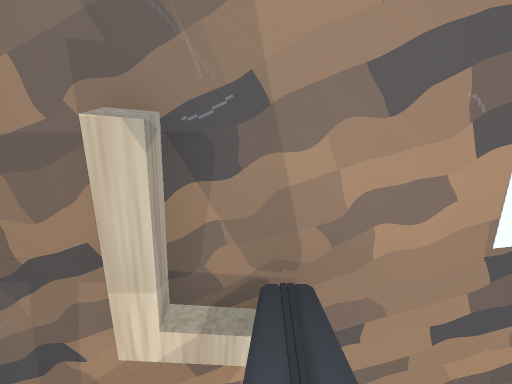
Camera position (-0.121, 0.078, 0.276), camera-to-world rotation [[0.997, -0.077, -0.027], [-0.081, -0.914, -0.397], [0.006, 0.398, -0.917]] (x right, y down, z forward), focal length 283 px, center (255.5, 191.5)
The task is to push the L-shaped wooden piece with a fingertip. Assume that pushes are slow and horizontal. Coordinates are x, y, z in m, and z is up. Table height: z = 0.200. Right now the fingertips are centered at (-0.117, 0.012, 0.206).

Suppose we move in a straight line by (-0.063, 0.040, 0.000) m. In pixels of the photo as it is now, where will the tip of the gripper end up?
(44, 191)

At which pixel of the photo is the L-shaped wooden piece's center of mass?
(168, 282)

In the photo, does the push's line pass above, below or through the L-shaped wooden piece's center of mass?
Above it

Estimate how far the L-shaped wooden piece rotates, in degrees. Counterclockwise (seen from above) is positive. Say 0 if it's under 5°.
32
